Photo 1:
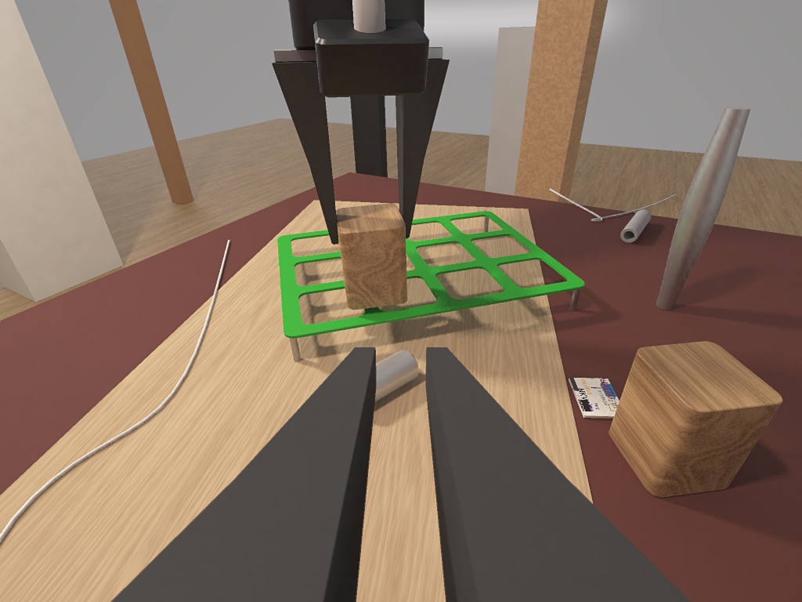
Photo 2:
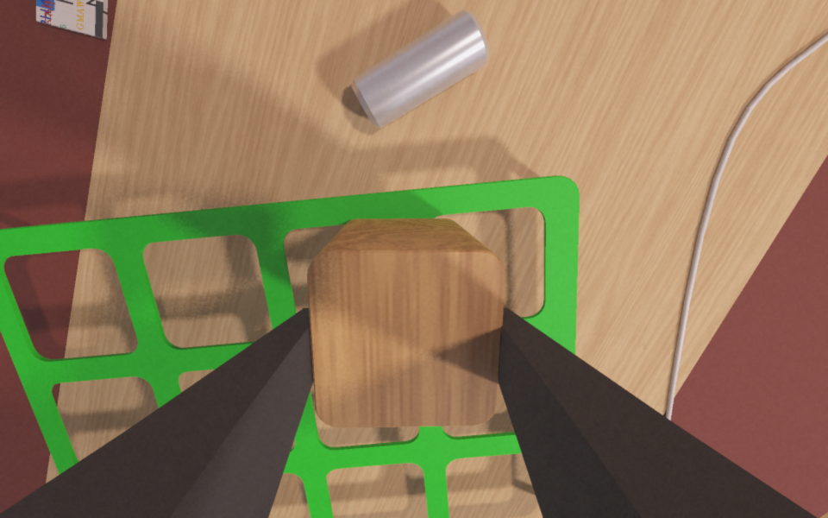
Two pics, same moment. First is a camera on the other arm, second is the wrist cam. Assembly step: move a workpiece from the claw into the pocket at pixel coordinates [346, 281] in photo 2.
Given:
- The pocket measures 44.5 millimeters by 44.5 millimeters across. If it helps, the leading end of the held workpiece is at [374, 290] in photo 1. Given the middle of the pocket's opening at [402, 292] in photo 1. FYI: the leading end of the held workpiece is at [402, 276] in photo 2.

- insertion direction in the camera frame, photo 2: [-0.01, -0.27, 0.96]
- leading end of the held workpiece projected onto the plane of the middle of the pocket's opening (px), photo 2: [402, 271]
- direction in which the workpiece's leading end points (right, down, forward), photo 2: [-0.03, -0.24, 0.97]
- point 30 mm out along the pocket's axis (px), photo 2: [333, 311]
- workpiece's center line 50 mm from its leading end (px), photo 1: [369, 228]
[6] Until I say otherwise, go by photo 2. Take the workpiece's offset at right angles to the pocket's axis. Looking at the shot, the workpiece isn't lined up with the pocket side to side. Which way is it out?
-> Right
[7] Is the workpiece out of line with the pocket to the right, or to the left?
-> right
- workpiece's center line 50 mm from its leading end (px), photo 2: [405, 330]
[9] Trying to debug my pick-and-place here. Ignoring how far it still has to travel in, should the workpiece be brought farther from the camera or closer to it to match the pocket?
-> Farther
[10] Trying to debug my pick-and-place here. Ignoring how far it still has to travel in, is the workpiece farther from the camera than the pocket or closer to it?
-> Closer
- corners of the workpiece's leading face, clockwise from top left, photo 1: [343, 279], [398, 273], [408, 303], [348, 311]
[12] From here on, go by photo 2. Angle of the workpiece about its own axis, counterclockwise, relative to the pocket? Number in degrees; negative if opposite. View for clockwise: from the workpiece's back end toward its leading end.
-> -5.4
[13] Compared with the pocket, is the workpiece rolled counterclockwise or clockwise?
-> clockwise
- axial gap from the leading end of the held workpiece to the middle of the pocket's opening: 6 mm
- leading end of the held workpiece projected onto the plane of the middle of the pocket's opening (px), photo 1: [375, 298]
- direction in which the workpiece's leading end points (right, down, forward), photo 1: [0.03, 0.83, 0.56]
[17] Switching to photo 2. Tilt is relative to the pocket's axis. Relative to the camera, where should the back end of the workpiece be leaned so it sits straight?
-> Away from the camera
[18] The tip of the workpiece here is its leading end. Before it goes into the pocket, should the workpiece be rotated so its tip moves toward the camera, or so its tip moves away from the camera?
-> It should be rotated so its tip moves toward the camera.
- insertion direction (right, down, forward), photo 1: [0.02, 0.85, 0.53]
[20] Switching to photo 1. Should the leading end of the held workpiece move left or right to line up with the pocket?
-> right
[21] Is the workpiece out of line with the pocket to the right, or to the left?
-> left
